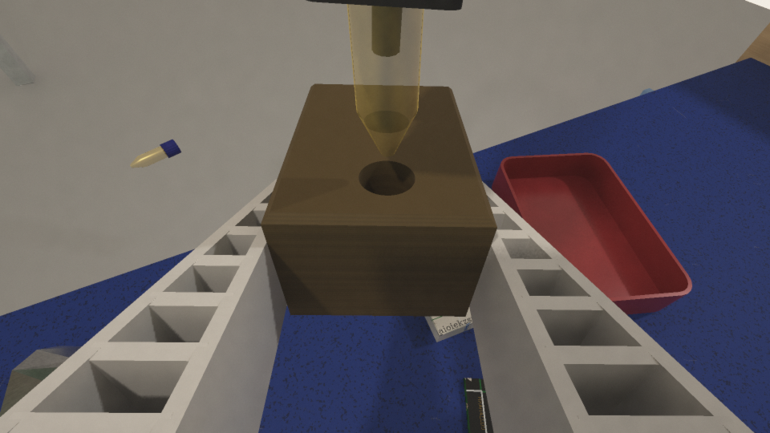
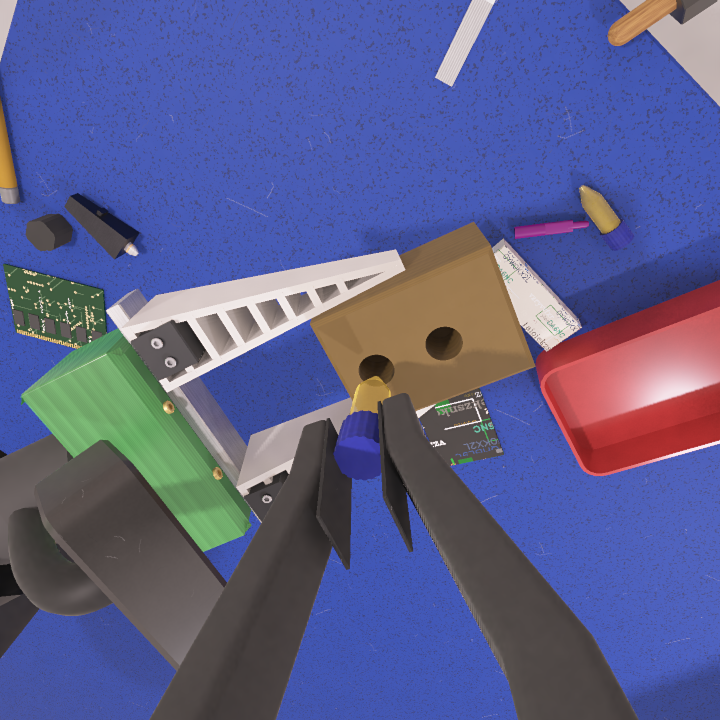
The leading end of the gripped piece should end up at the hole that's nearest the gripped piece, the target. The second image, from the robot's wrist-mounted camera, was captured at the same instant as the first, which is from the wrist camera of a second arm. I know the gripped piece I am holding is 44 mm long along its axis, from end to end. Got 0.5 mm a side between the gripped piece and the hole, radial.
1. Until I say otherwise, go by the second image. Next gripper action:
Swing the gripped piece's tail end 5° right, pivoting on its tip. Then slide it straight in.
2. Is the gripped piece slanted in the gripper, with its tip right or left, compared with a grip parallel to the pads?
right
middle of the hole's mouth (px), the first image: (386, 177)
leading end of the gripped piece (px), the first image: (387, 152)
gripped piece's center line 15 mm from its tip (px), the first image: (386, 85)
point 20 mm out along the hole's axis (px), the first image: (389, 91)
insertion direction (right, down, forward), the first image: [-0.02, 0.72, 0.69]
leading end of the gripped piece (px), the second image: (376, 379)
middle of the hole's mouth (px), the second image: (376, 370)
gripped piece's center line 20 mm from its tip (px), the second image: (369, 410)
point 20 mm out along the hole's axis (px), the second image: (375, 400)
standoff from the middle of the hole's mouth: 6.6 mm
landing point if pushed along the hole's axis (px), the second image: (376, 370)
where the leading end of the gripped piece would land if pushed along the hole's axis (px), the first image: (387, 177)
